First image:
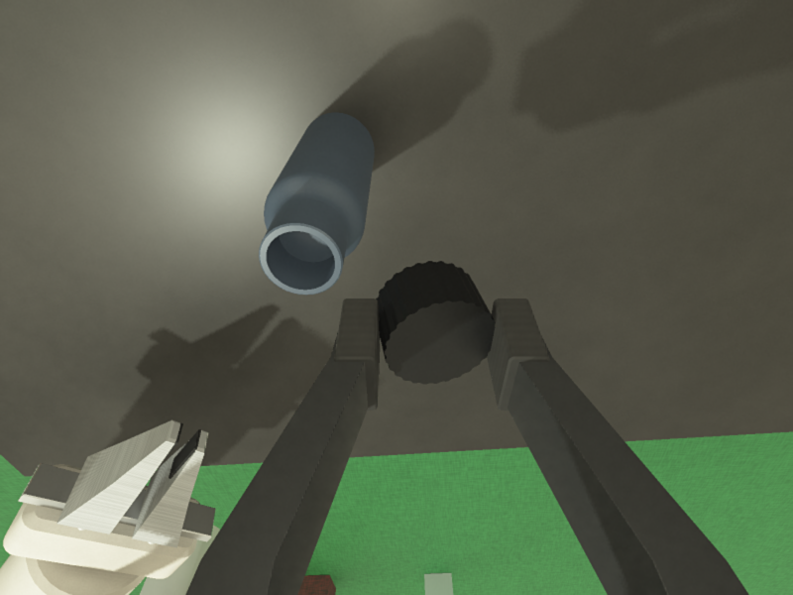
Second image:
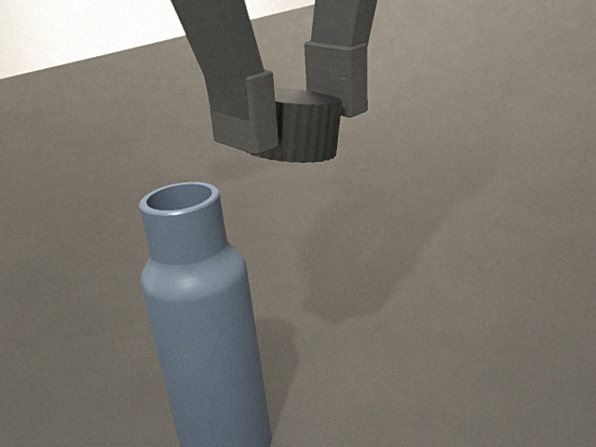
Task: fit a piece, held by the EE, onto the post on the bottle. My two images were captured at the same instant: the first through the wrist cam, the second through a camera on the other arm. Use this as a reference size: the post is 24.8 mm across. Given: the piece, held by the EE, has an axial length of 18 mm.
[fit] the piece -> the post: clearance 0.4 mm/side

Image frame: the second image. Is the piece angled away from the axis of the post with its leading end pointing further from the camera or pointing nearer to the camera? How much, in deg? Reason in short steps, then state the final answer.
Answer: Leading end at (288, 150)
10 mm back along its center line: (291, 120)
If it were straight, that would be at (285, 121)
The difference has a component of 0.7 px further from the camera
At about 0.92 px/mm, that's 0.7 / 0.92 = 0.8 mm
Its rear end leans asin(0.8 / 10) = 5° that way, so its leading end points nearer to the camera
Final answer: nearer, 5°
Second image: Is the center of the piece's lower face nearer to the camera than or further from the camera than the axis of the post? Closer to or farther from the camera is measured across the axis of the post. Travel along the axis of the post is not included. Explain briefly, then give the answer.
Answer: The second image: leading end at (288, 150), post at (179, 196)
The first image: leading end at (425, 304), post at (300, 261)
Let g be the gap along the axis, d the offset away from the second image's camera, and s the offset to the right in the second image
s ≈ 36.6 mm
In the second image it looks 8.6 mm out along the axis: 0.93 g + 0.37 d - 0.04 s = 8.6
In the first image it looks -0.2 mm out along the axis: 0.55 g - 0.81 d + 0.19 s = -0.2
Solving: g = 5.8 mm, d = 12.7 mm
Final answer: further
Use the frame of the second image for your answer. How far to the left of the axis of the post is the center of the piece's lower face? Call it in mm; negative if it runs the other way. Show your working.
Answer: Leading end at (288, 150), post at (179, 196)
Gap along the axis ≈ 5.7 mm
Pushed straight on, it lands at (290, 166)
Its miss has a component of 114.2 px to the right
Scale that way ≈ 3.12 px/mm
Offset = 114.2 / 3.12 = 36.6 mm
Final answer: -36.6
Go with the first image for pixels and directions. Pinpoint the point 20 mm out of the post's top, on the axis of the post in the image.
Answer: (287, 302)
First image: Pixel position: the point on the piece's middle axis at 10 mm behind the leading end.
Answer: (434, 326)
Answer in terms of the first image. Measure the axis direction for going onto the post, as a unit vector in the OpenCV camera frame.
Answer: [0.00, -0.61, 0.80]
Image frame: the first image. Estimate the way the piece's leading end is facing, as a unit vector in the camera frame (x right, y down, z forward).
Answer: [-0.20, -0.64, 0.75]
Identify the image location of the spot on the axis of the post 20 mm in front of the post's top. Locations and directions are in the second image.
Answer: (167, 134)
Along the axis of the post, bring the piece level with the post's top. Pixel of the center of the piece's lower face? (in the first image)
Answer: (424, 293)
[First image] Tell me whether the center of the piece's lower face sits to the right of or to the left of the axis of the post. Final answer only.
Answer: right
